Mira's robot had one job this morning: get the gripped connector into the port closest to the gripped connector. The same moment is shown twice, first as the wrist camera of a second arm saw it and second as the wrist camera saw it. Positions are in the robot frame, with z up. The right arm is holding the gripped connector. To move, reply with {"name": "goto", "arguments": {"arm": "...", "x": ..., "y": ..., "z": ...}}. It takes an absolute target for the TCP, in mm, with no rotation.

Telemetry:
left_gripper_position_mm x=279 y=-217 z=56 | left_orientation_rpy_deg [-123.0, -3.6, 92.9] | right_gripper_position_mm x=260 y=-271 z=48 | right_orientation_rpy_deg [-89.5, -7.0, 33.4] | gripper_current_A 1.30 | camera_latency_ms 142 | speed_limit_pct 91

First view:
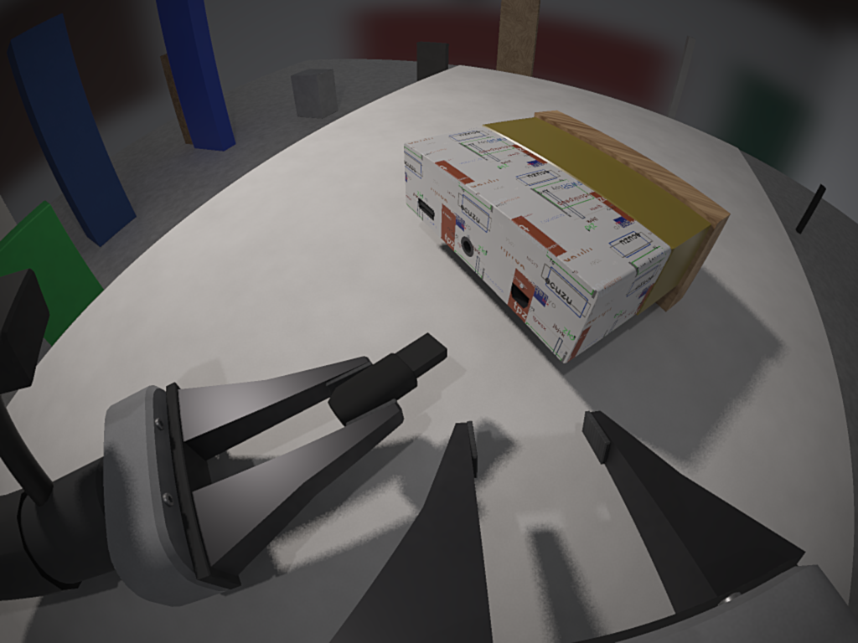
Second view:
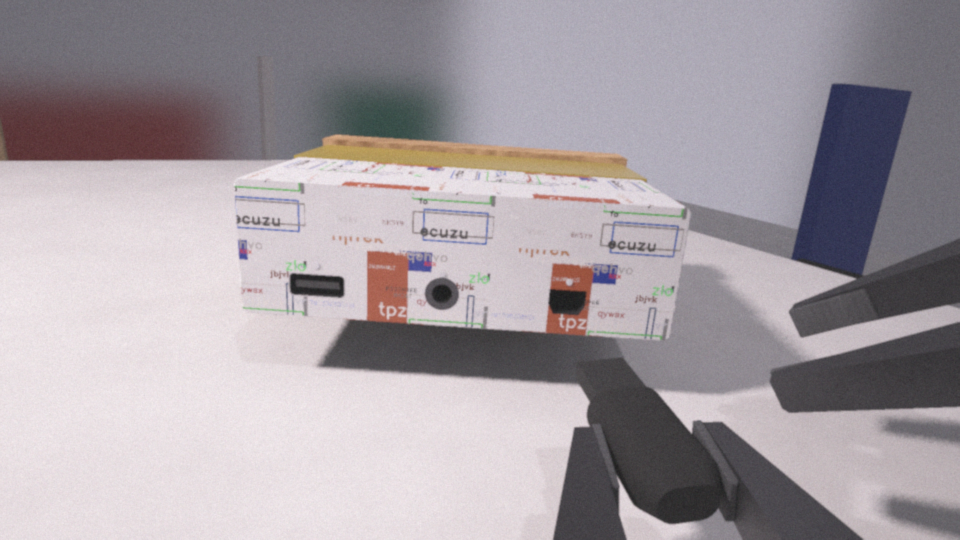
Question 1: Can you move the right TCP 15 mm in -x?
{"name": "goto", "arguments": {"arm": "right", "x": 245, "y": -271, "z": 48}}
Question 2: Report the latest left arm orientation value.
[-123.0, -3.6, 92.9]
